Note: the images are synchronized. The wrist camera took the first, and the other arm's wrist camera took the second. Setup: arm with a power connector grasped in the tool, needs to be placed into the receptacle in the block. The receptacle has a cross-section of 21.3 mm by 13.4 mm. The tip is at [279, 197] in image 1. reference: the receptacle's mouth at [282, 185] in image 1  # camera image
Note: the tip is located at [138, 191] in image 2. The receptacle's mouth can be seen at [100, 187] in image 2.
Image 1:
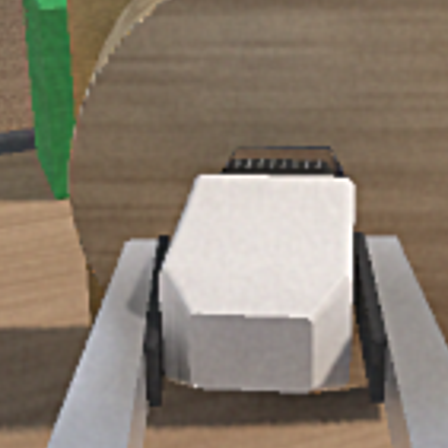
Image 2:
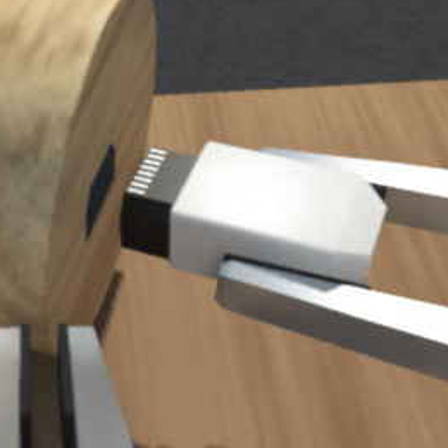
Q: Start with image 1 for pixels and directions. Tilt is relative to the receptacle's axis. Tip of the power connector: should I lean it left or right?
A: Left.
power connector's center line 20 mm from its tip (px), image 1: [269, 250]
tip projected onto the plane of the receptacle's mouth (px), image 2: [99, 183]
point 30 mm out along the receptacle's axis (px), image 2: [239, 216]
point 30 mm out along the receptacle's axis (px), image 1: [290, 275]
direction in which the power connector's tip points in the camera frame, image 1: [0.09, -0.37, 0.92]
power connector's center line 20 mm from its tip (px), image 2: [230, 214]
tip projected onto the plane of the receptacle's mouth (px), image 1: [277, 174]
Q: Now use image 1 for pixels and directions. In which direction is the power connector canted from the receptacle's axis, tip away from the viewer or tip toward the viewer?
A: away
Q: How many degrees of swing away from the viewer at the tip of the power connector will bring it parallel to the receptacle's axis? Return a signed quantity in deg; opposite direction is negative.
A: -4
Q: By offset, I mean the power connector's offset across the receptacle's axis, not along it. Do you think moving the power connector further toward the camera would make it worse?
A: Yes
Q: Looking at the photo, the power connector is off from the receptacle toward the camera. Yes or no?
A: Yes
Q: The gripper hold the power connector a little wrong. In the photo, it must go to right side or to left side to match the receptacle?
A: Right side
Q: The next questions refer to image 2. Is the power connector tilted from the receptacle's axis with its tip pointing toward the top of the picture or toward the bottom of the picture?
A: up
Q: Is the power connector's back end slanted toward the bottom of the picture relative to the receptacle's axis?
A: yes
